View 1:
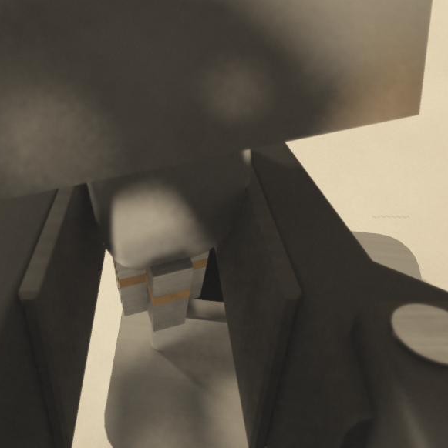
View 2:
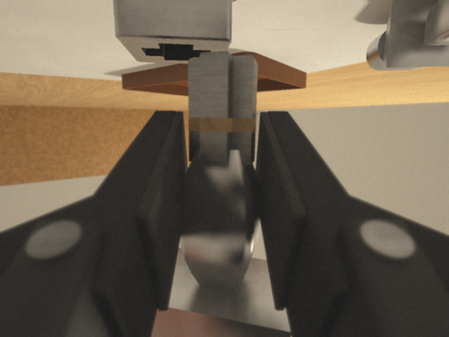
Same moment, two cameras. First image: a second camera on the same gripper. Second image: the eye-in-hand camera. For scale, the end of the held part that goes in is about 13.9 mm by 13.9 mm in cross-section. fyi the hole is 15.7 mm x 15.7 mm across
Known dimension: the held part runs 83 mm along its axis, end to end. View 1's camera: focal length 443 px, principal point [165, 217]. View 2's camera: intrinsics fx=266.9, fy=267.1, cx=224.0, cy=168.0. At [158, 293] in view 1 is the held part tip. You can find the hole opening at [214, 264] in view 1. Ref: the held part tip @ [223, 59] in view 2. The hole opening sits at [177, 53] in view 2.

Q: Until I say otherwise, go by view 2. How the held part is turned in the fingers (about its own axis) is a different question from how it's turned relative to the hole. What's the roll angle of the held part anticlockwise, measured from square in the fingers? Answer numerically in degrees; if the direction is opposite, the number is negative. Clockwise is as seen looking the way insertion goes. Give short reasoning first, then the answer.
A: Across its tip, its midline runs from [194, 61] to [254, 58]
Square in the fingers, that would run from [192, 59] to [254, 60]
So it's rolled about 16° anticlockwise
Answer: 16
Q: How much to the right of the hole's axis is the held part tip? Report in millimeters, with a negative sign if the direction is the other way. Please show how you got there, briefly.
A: Tip at [223, 59], hole at [177, 53]
Gap along the axis ≈ 3.1 mm
Pushed straight in, it lands at [223, 44]
Its miss has a component of 46.0 px to the right
Scale that way ≈ 4.47 px/mm
Offset = 46.0 / 4.47 = 10.3 mm
Answer: 10.3
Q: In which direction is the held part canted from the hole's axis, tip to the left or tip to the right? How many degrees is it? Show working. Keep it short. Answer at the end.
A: Tip at [223, 59]
50 mm back along its center line: [221, 275]
If it were straight, that would be at [223, 275]
The difference has a component of 2.1 px to the left
At about 4.08 px/mm, that's 2.1 / 4.08 = 0.5 mm
Its tail end leans asin(0.5 / 50) = 1° that way, so its tip points to the right
Answer: 1° right
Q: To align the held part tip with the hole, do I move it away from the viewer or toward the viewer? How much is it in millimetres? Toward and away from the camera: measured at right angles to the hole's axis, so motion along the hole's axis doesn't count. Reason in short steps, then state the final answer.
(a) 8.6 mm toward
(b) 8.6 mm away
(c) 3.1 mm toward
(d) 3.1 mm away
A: View 2: tip at [223, 59], hole at [177, 53]
View 1: tip at [158, 293], hole at [214, 264]
Let g be the gap along the axis, d the offset away from view 2's camera, and s the offset to the right in view 2
s ≈ 10.3 mm
In view 2 it looks 0.9 mm out along the axis: 0.97 g + 0.23 d - 0.02 s = 0.9
In view 1 it looks -7.4 mm out along the axis: 0.48 g + 0.86 d - 0.15 s = -7.4
Solving: g = 3.2 mm, d = -8.6 mm
Answer: b
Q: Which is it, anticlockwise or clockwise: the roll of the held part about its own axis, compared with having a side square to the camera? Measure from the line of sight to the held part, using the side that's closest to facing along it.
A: anticlockwise
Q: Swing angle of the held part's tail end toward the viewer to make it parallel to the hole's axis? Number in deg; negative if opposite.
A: 0
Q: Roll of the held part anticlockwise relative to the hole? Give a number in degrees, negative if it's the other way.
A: 22
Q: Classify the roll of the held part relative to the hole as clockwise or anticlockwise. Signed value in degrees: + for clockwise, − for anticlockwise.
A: -22
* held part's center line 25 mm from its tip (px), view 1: [159, 217]
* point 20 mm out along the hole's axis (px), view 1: [226, 205]
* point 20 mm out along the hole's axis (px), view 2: [179, 137]
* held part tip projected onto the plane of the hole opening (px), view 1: [158, 300]
